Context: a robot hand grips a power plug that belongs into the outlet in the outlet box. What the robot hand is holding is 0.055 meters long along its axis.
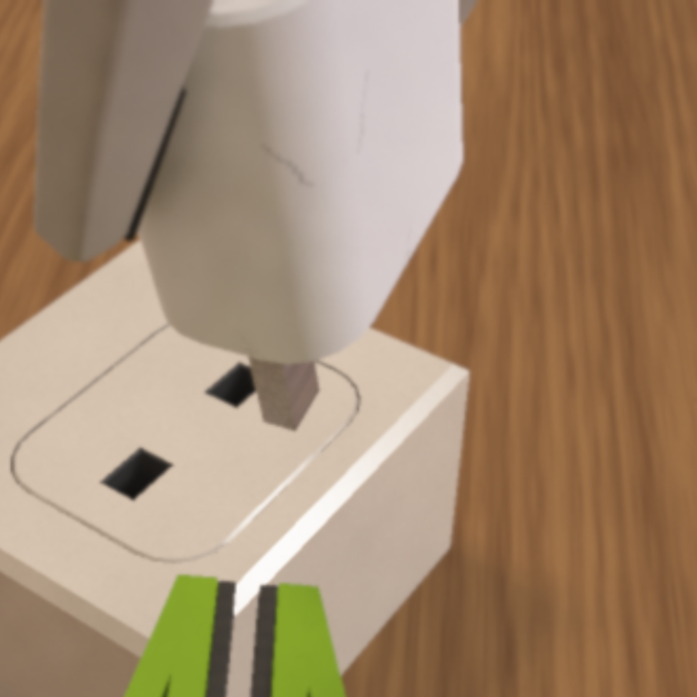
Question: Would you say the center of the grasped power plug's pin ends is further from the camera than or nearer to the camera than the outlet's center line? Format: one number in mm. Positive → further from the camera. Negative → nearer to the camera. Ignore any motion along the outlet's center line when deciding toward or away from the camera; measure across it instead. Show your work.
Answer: Tip at (333, 340), outlet at (189, 427)
Gap along the axis ≈ 25.8 mm
Pushed straight in, it lands at (331, 494)
Its miss has a component of 74.3 px nearer to the camera
Scale that way ≈ 5.19 px/mm
Offset = 74.3 / 5.19 = 14.3 mm
Answer: -14.3
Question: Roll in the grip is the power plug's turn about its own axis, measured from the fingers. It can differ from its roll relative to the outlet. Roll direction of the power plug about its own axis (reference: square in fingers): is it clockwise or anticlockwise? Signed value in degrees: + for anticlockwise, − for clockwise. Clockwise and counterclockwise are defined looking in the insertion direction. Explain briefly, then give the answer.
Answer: Across its tip, its midline runs from (317, 336) to (348, 344)
Square in the fingers, that would run from (319, 334) to (347, 346)
So it's rolled about 10° anticlockwise
Answer: 10
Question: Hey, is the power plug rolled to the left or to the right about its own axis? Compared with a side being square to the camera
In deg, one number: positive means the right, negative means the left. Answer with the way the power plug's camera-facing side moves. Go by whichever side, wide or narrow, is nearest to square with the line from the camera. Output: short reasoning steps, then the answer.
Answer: Across its tip, its midline runs from (317, 336) to (348, 344)
Square to the camera, that would run from (316, 342) to (350, 337)
So it's rolled about 31° to the left
Answer: -31
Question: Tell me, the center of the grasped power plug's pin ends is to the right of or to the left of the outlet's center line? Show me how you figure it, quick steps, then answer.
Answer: Tip at (333, 340), outlet at (189, 427)
Gap along the axis ≈ 25.8 mm
Pushed straight in, it lands at (331, 494)
Its miss has a component of 138.8 px to the right
Scale that way ≈ 7.43 px/mm
Offset = 138.8 / 7.43 = 18.7 mm
Answer: Right
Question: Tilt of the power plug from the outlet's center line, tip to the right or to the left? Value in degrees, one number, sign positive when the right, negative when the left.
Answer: 7
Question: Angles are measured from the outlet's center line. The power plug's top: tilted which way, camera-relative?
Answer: Toward the camera.
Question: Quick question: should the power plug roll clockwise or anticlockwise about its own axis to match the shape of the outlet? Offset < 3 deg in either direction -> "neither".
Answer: Clockwise
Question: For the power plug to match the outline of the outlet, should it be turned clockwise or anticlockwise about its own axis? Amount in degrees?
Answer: Clockwise, 10 deg
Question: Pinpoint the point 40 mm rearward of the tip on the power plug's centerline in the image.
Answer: (286, 35)
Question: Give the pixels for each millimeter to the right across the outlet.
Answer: 7.2
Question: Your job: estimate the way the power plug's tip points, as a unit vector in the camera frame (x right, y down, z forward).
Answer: [0.12, 0.58, 0.81]
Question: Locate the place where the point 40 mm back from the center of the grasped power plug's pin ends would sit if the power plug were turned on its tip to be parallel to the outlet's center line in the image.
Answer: (335, 1)
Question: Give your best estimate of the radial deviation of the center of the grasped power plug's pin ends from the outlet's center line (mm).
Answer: 23.5 mm
